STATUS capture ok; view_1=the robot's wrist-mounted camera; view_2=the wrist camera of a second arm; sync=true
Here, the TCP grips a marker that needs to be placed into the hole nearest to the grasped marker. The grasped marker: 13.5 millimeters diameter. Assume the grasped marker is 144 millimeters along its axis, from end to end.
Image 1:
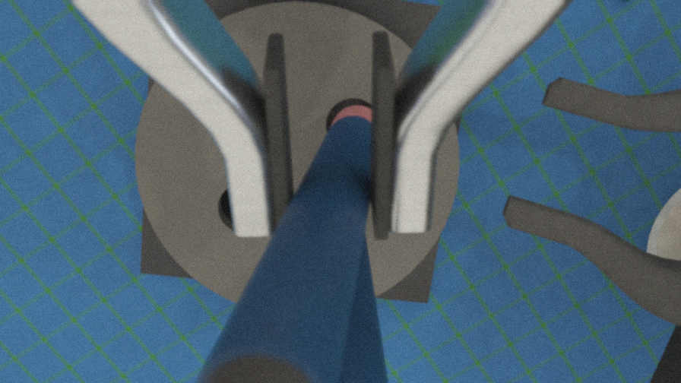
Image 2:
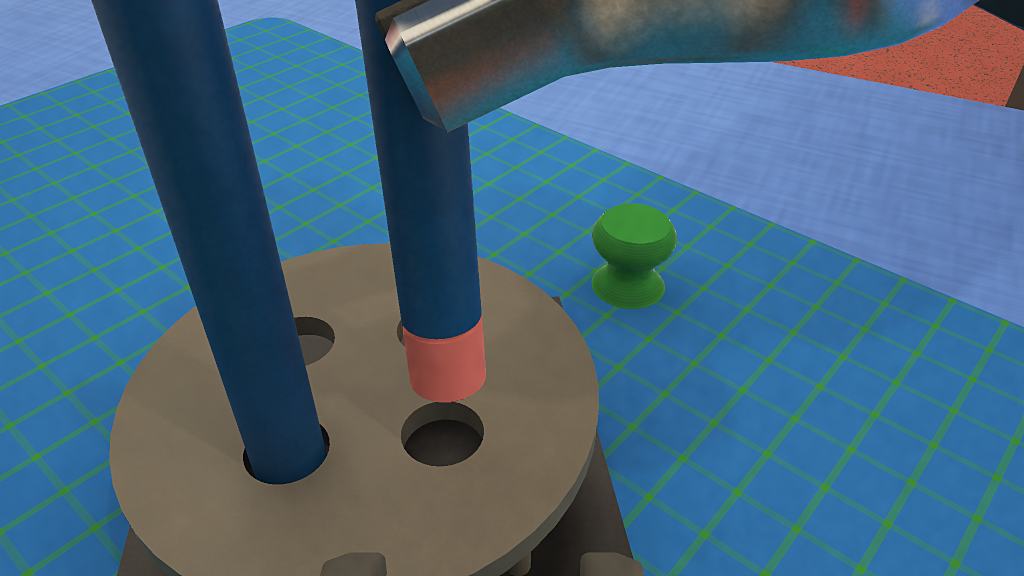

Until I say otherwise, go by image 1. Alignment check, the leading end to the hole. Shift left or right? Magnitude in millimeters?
Left, 0.6 mm
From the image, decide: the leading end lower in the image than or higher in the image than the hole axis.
Higher
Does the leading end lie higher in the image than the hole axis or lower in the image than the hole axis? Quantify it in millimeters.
Higher, 1.8 mm
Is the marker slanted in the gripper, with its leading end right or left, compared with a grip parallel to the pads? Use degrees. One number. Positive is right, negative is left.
7
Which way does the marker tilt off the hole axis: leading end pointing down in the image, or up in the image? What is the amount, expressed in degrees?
Up, 1°
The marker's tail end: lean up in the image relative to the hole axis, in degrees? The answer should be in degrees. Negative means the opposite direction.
-1
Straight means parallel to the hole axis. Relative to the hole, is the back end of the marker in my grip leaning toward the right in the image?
No
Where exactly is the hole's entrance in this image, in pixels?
[353, 125]
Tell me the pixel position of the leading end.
[357, 129]
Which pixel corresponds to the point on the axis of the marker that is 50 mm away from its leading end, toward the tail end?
[338, 184]
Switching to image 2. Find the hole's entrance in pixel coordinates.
[442, 432]
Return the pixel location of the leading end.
[448, 380]
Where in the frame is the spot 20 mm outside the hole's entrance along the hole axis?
[436, 357]
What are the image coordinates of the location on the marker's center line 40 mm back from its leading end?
[426, 175]
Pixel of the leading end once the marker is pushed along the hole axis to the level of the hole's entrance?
[452, 433]
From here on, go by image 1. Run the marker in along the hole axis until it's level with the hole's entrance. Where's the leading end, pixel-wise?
[355, 119]
